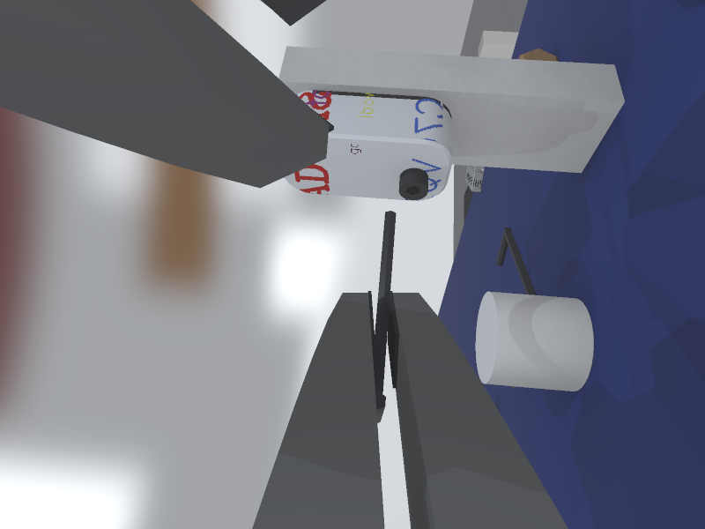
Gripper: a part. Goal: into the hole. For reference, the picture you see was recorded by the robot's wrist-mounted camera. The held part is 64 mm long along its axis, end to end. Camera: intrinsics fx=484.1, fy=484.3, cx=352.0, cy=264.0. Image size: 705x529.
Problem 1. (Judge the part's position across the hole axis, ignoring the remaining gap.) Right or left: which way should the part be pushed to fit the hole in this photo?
It should be pushed to the right.
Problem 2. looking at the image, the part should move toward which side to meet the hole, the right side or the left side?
the right side
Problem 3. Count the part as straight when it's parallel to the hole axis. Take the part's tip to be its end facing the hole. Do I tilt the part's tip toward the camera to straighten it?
No.
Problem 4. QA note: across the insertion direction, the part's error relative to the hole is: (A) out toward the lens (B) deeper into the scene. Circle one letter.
A
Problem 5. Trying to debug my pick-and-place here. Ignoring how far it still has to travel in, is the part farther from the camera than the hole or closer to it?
Closer
